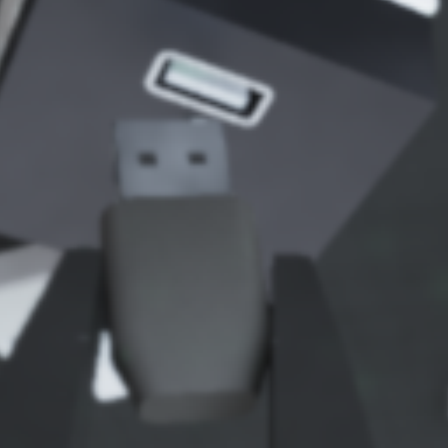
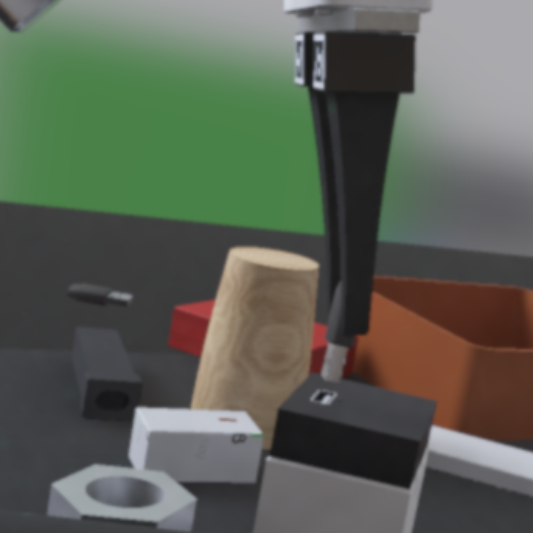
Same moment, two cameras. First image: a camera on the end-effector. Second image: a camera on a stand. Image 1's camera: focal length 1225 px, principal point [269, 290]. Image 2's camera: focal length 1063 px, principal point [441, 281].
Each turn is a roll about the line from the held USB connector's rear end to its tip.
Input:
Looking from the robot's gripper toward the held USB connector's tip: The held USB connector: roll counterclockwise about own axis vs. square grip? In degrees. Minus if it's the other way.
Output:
-6
